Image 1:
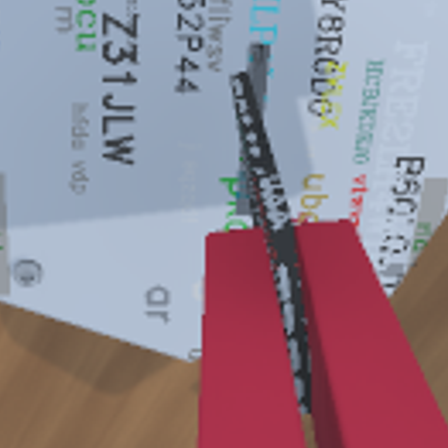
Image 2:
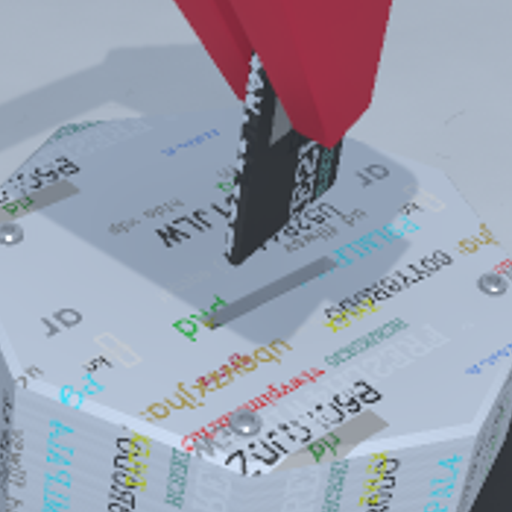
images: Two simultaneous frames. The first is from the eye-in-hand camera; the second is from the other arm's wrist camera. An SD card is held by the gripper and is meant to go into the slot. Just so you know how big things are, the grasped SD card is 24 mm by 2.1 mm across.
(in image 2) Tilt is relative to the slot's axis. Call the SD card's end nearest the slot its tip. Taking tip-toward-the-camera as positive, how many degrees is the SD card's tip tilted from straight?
-2.0 degrees
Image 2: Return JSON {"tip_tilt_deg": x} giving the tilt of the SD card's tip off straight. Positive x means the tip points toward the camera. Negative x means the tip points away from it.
{"tip_tilt_deg": -2.0}
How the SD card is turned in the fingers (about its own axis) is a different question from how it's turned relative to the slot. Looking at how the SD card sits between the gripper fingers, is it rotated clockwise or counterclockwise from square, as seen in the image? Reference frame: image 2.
Counterclockwise
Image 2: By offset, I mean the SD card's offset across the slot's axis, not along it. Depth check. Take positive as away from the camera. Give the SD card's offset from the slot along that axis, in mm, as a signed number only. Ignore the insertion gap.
+1.9
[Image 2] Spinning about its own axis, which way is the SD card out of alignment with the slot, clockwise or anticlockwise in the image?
It's out anticlockwise.
